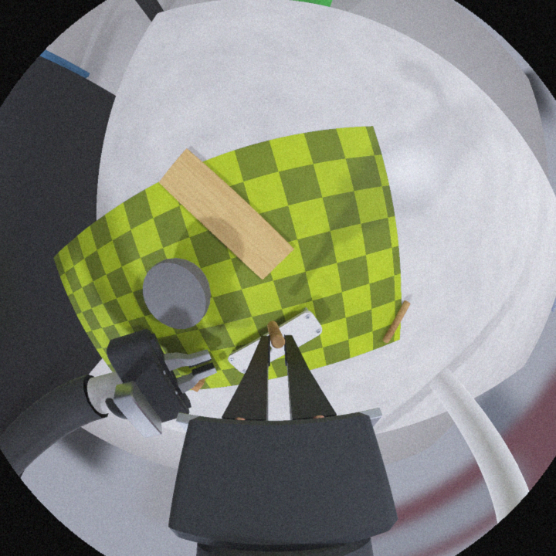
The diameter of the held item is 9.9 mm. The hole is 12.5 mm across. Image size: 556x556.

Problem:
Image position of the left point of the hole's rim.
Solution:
[261, 349]
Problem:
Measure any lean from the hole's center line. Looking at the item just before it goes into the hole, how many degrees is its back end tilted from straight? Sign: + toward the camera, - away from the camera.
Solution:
+22°
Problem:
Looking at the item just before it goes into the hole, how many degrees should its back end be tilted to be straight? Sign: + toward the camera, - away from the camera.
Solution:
-22°
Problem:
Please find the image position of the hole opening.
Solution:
[266, 349]
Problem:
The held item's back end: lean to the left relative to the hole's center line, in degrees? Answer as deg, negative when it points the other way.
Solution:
-3
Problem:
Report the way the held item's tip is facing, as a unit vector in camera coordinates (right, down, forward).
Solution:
[-0.10, 0.04, 0.99]
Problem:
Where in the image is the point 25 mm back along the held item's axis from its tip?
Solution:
[274, 331]
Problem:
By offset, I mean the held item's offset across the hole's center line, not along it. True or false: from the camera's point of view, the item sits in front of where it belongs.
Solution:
True
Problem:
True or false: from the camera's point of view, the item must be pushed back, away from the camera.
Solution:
True
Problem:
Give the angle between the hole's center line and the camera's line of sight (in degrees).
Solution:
39
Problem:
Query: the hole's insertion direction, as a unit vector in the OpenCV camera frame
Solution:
[-0.05, -0.33, 0.94]
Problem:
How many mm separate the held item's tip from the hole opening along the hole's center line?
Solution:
11.7 mm
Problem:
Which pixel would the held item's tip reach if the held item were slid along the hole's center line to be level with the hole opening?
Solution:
[272, 319]
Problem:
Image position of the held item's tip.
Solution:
[272, 325]
